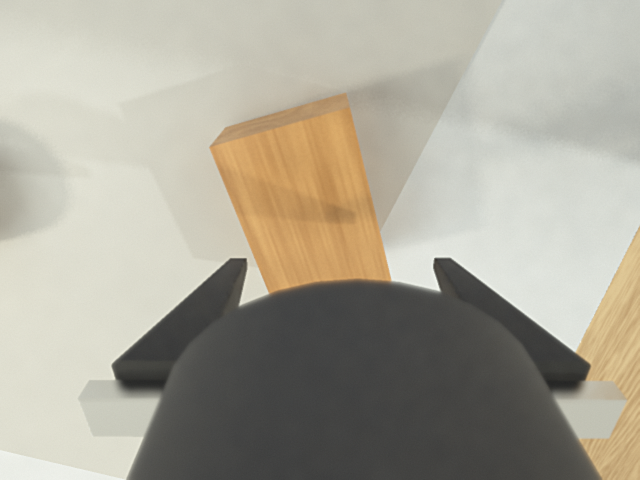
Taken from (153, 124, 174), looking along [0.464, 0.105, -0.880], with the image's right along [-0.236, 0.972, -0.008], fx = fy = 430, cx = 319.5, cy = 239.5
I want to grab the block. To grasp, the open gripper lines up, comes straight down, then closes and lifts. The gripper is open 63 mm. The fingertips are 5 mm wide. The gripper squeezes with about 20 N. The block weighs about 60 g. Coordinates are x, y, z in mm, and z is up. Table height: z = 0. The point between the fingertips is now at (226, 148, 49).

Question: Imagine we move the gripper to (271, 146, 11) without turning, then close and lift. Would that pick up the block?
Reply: No

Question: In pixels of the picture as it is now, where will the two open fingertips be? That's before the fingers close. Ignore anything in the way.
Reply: (240, 299) and (376, 299)
